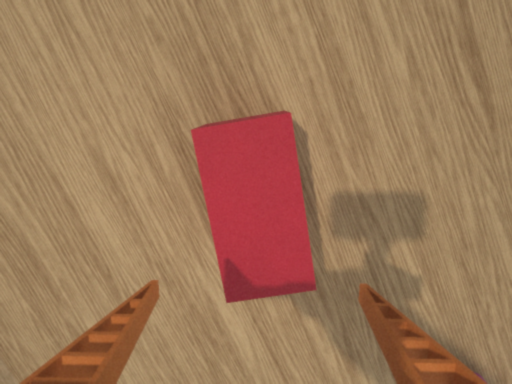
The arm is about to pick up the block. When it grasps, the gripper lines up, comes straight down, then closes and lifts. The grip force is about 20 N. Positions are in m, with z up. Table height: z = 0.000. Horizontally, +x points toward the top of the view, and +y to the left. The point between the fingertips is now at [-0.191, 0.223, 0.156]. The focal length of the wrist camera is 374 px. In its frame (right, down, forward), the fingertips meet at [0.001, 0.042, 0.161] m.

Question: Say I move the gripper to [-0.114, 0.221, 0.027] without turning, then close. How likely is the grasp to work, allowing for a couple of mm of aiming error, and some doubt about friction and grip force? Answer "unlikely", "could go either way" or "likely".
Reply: unlikely
